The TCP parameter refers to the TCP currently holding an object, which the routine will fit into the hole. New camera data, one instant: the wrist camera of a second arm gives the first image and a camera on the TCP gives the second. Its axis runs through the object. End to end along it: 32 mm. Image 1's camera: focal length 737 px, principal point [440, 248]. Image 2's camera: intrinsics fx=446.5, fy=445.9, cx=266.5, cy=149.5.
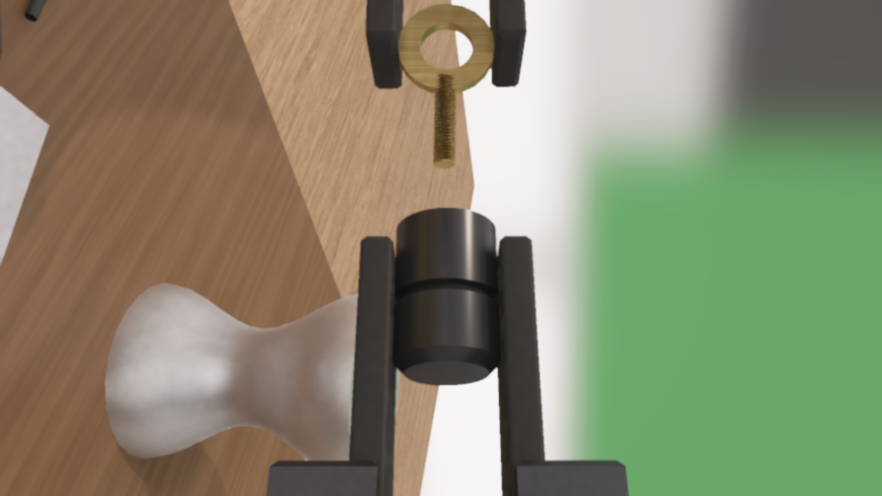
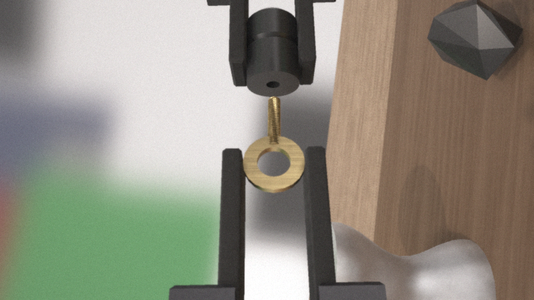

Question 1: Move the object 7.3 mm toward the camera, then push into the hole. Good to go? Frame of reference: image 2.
Not yet. That move goes the wrong way. Swing the object's back end 10° away from the camera, pivoting on its tip. Shift the object 7.3 mm away from the camera. Then guide it straight in.
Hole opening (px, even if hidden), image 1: [446, 232]
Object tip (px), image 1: [444, 164]
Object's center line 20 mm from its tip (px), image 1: [446, 63]
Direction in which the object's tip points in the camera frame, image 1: [-0.02, 0.96, -0.27]
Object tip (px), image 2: [274, 100]
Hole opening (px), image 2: [273, 84]
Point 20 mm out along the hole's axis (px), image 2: [274, 139]
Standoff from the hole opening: 9.6 mm
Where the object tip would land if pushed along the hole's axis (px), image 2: [273, 73]
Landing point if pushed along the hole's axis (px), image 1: [444, 212]
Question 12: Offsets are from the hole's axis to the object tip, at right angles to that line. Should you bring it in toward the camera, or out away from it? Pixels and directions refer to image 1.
Out away from it
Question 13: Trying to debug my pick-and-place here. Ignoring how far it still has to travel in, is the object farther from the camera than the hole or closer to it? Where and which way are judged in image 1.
Closer
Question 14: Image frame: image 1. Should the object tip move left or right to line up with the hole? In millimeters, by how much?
0.3 mm right
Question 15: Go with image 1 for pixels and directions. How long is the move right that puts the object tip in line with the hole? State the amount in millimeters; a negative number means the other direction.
0.3
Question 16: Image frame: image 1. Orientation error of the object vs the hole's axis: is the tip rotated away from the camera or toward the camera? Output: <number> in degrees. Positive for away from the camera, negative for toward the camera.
11
